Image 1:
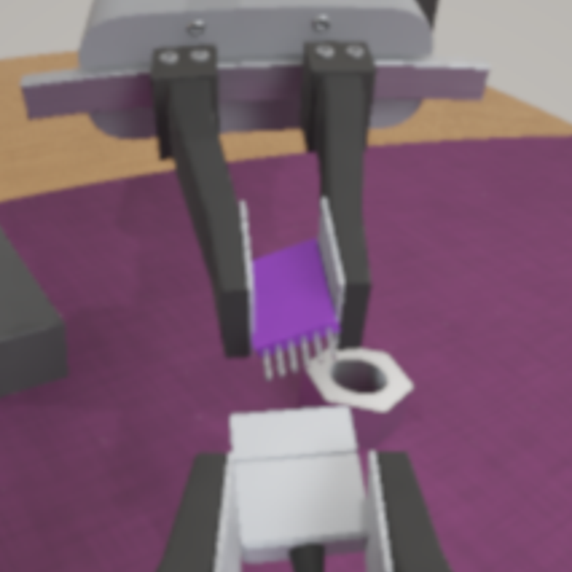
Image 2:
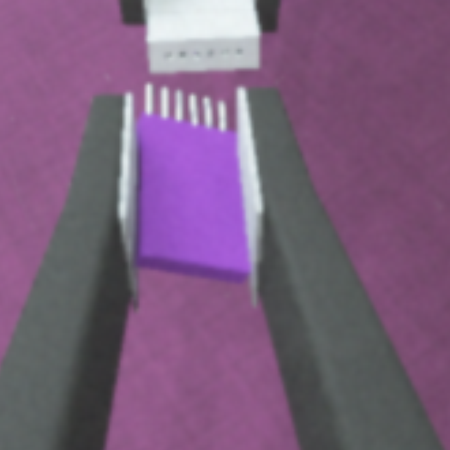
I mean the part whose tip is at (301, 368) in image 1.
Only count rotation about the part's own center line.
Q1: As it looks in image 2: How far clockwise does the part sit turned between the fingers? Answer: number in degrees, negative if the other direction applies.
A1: 22
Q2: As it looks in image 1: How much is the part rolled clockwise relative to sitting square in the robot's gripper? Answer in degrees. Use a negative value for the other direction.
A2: -22
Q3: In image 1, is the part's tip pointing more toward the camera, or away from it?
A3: Toward
